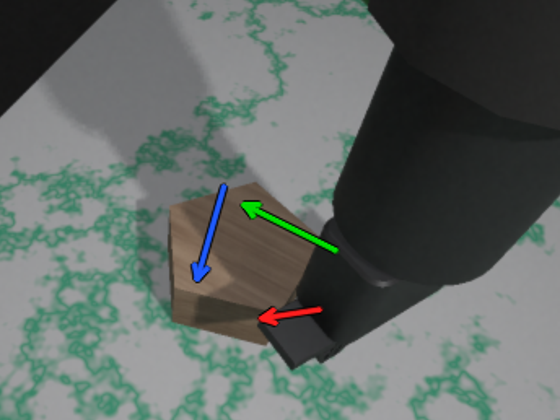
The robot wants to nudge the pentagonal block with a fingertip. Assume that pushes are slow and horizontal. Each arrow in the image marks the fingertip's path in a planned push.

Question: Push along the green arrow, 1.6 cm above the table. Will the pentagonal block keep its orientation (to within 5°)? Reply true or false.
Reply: false
